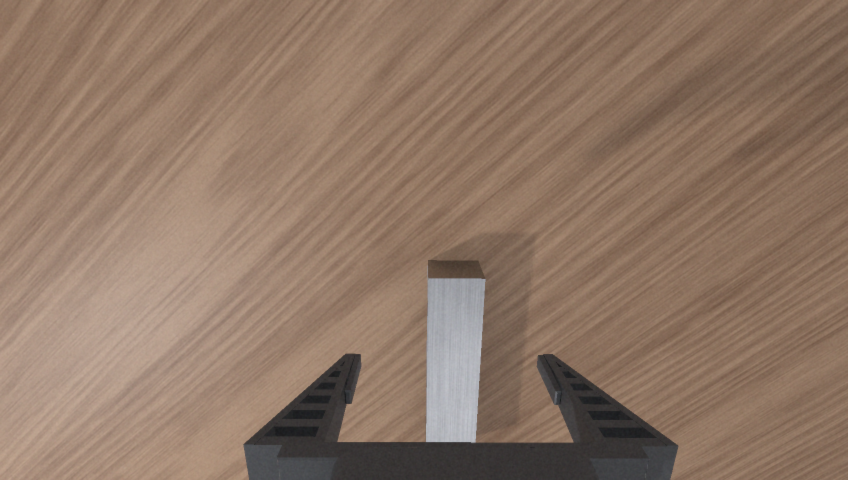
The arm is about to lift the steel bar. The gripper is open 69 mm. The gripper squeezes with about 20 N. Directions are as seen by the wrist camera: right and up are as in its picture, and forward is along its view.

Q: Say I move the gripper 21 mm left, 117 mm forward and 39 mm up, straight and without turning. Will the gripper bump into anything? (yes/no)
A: yes

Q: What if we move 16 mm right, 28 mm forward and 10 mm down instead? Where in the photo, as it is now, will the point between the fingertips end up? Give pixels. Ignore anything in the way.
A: (478, 362)

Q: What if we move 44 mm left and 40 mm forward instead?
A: (355, 335)
